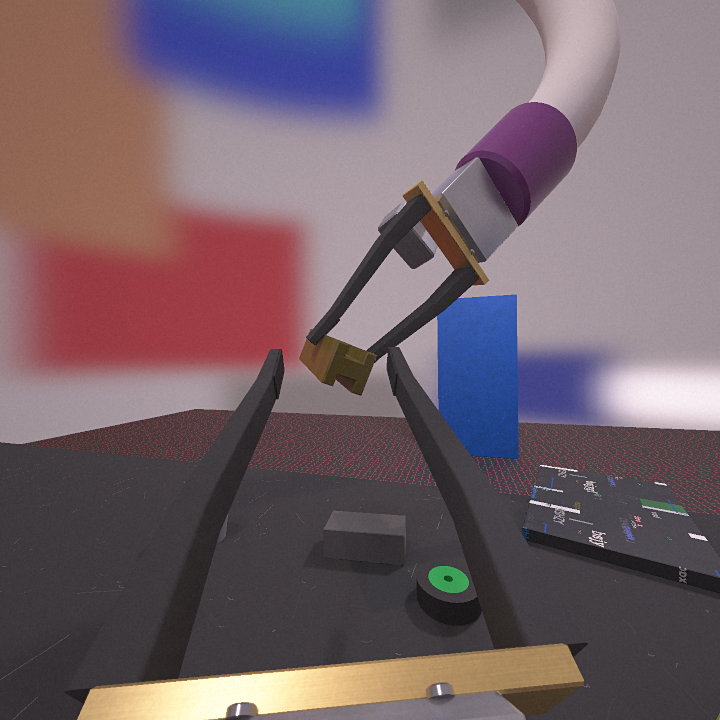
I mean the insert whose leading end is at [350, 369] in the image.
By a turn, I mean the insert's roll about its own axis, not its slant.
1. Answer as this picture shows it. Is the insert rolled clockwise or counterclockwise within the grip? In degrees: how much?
counterclockwise, 24 degrees
